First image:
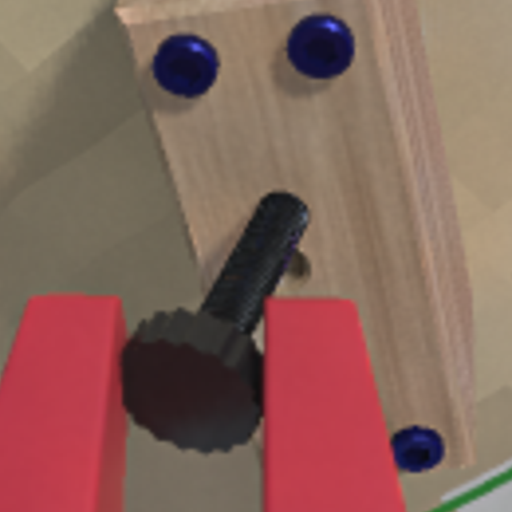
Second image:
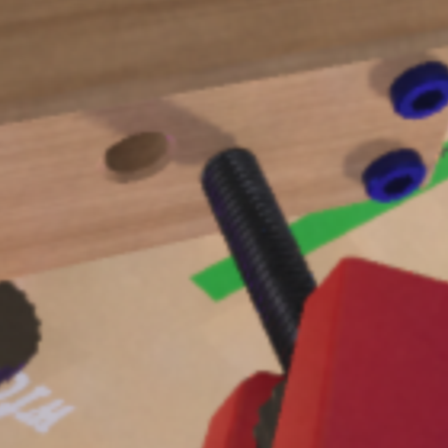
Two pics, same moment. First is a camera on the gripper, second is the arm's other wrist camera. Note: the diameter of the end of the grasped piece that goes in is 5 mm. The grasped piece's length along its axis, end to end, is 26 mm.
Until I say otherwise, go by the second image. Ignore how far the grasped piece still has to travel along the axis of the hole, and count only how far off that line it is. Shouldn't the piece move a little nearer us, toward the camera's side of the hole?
Yes
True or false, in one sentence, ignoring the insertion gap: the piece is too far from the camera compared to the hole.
True, it is too far from the camera.
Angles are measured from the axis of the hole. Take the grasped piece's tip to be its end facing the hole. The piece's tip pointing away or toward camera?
away
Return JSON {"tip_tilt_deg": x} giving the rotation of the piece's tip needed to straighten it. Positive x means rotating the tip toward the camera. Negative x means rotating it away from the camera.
{"tip_tilt_deg": 9.5}
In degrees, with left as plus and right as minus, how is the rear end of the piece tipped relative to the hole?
-5.6°
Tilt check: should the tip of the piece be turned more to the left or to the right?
right
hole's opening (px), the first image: (278, 268)
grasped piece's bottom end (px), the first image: (284, 211)
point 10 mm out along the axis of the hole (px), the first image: (265, 336)
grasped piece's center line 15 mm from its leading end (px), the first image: (231, 311)
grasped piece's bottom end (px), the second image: (227, 169)
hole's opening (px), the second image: (138, 157)
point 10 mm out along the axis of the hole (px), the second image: (167, 272)
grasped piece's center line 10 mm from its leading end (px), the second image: (271, 264)
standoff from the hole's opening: 1.1 mm
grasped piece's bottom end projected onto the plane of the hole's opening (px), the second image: (223, 158)
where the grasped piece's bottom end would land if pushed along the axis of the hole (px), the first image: (285, 205)
